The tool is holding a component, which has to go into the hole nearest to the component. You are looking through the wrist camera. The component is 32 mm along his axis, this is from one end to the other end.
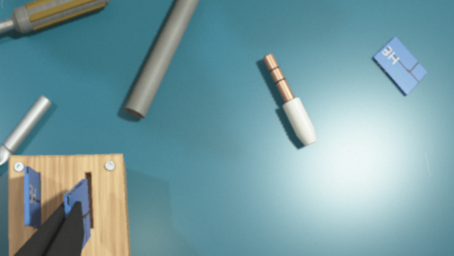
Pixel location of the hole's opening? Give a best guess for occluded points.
(88, 200)
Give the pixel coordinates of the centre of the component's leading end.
(86, 207)
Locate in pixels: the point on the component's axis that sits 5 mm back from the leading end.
(84, 210)
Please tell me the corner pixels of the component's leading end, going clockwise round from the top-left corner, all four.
(82, 178), (87, 178), (91, 235), (85, 235)
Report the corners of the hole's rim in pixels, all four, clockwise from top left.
(84, 172), (91, 172), (93, 228), (86, 228)
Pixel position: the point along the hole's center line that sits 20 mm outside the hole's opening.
(83, 195)
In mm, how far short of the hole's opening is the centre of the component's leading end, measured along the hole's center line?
Can't tell exactly from nearly end-on: roughly 2 to 23 mm. A side view would settle it.
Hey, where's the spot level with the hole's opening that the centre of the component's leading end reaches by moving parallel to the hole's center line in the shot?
(89, 209)
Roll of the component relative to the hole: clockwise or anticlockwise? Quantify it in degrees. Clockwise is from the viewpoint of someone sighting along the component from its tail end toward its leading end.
Clockwise, 1.6°
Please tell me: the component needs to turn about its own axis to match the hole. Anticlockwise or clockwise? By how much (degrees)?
Anticlockwise, 1.6°
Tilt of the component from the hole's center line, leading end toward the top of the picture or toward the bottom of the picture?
Up
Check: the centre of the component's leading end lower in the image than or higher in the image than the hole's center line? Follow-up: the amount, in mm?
Lower, 4.3 mm
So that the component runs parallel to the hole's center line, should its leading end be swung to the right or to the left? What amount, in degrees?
Left, 3.3°
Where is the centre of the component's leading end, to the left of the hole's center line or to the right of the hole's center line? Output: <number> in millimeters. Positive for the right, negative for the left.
0.6
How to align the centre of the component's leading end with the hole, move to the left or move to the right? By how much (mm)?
Left, 0.6 mm
